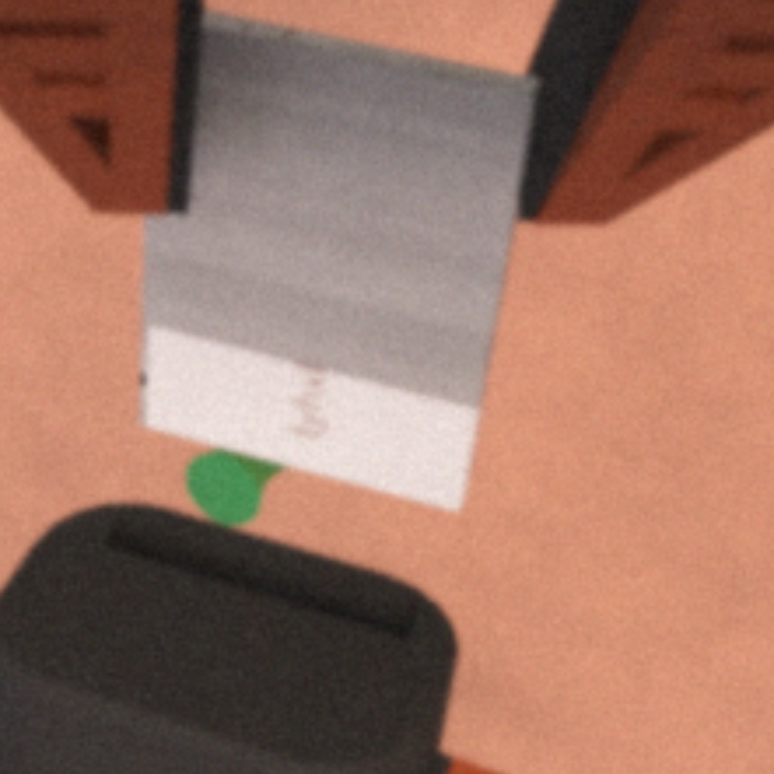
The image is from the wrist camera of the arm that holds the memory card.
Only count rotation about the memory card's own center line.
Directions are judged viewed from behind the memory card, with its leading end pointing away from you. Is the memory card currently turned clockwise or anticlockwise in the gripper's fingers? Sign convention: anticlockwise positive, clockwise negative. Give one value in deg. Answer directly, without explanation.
-21
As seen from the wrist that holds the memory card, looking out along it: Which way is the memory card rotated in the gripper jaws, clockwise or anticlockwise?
Clockwise
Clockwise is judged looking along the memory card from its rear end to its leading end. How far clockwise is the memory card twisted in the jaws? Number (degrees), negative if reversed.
+21
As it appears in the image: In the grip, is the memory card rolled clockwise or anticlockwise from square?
Clockwise
